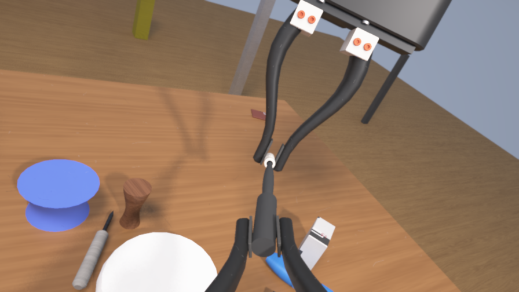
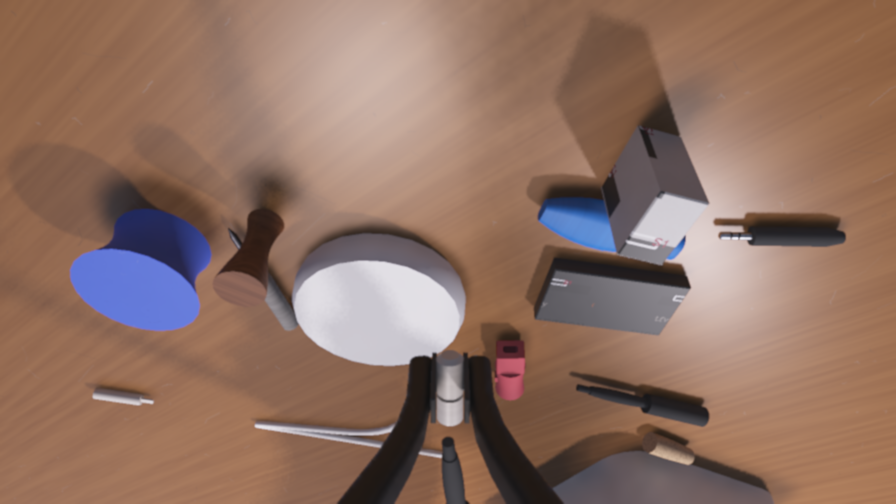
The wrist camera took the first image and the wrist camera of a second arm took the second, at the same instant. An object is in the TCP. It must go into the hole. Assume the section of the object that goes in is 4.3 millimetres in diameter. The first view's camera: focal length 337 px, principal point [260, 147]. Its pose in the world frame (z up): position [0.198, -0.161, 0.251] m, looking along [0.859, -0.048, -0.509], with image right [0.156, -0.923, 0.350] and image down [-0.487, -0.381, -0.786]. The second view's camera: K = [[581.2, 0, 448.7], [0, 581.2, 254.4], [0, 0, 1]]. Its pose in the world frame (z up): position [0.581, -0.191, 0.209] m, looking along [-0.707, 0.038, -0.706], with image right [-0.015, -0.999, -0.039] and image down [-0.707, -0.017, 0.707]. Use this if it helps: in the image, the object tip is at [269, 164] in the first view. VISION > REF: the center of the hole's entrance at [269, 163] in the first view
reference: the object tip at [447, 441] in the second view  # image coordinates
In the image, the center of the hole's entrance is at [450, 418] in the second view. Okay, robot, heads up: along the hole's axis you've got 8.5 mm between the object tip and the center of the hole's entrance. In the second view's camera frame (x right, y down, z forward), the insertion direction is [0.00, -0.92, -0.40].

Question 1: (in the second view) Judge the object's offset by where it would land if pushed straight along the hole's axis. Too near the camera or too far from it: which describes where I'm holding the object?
Too near the camera.
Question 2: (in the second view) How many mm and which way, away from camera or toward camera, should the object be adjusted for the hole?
1.3 mm away from the camera.
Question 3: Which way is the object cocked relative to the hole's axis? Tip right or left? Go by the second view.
Left
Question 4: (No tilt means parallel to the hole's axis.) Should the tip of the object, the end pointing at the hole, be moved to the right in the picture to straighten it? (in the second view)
Yes
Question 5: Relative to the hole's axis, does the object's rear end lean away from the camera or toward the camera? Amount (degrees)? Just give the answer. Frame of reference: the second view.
16° away
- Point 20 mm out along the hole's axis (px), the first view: [269, 169]
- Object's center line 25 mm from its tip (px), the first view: [268, 182]
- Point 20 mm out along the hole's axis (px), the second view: [449, 466]
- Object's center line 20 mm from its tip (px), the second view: [452, 474]
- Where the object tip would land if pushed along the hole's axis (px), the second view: [447, 420]
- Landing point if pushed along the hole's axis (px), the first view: [269, 161]
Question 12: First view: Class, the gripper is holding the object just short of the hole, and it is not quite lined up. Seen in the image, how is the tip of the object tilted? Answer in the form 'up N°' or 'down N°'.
up 16°
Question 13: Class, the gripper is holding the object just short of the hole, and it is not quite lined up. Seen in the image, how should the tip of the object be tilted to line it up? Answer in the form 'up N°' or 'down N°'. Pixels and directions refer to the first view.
down 16°
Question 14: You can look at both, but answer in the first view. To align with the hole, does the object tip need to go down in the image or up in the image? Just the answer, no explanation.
Down
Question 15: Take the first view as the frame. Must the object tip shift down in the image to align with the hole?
Yes
